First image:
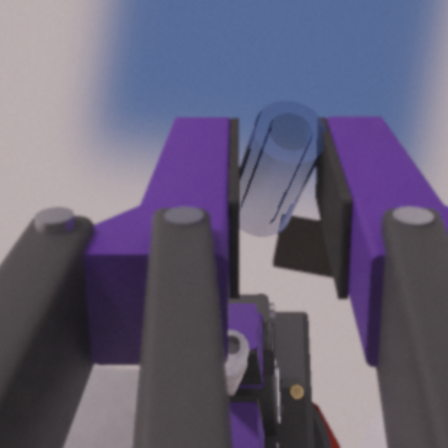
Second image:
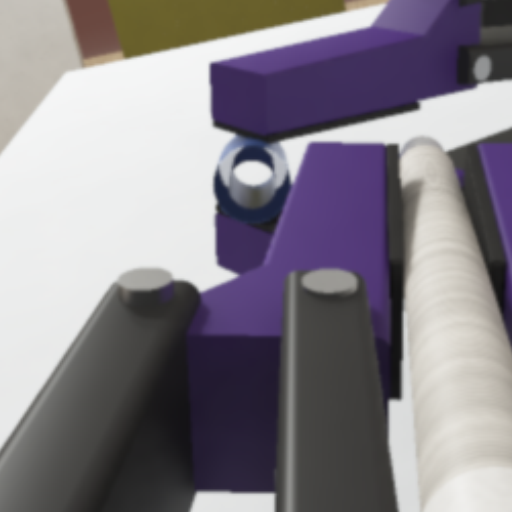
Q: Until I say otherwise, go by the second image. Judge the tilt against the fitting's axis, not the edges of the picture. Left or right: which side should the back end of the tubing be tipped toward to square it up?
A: Right

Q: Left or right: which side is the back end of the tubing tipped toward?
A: Left

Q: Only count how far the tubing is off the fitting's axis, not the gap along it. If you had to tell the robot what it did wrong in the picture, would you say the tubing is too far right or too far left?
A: I'd say it's too far left.

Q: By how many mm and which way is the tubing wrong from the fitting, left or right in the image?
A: 25.3 mm left

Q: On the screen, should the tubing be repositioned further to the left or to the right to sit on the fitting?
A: It should be repositioned further to the right.

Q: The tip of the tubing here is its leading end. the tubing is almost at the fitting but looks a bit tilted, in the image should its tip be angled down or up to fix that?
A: its tip should be angled down.

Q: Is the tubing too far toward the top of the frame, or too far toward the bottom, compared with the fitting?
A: Too far toward the bottom
